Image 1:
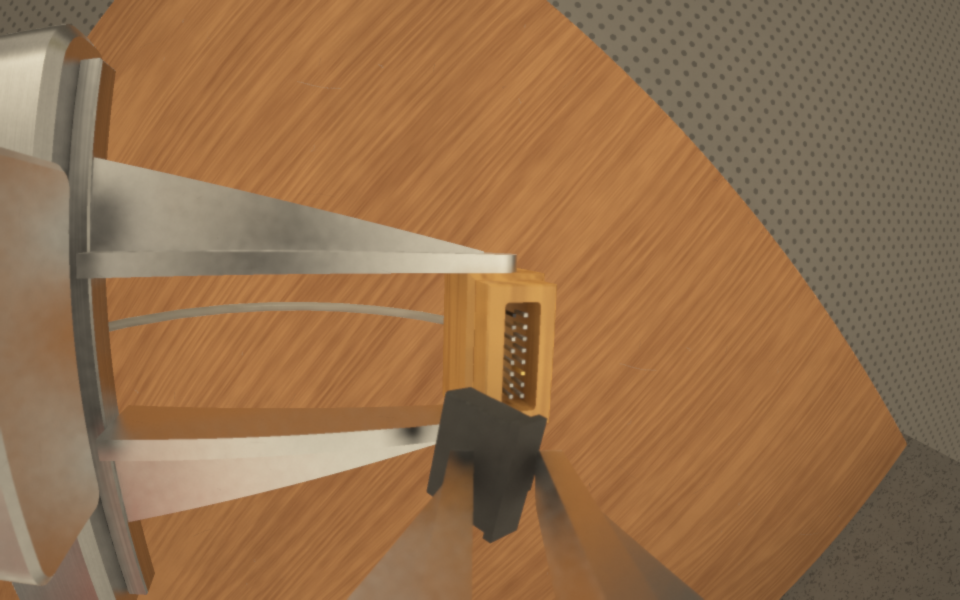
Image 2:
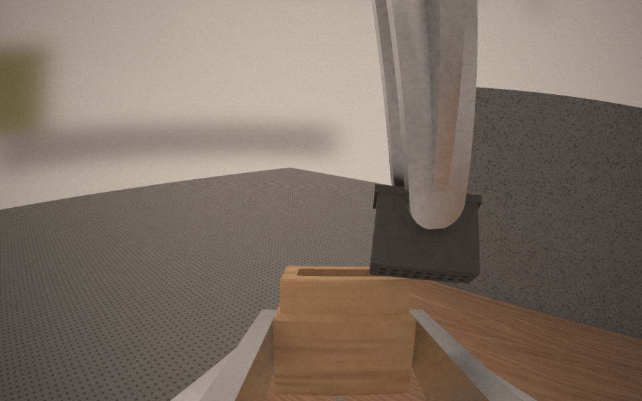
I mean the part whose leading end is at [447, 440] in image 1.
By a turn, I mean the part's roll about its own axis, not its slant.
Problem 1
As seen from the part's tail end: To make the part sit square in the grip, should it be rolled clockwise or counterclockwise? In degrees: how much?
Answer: Counterclockwise, 15°
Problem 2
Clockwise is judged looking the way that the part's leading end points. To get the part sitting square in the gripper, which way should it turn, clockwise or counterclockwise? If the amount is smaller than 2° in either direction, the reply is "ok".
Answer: Counterclockwise
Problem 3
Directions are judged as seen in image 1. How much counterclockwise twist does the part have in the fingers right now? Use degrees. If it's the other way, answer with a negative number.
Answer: -15
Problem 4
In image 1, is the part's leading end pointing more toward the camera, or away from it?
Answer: Away
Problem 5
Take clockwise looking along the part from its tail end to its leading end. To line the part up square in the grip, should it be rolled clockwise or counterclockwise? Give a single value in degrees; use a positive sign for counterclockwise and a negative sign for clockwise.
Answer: 15
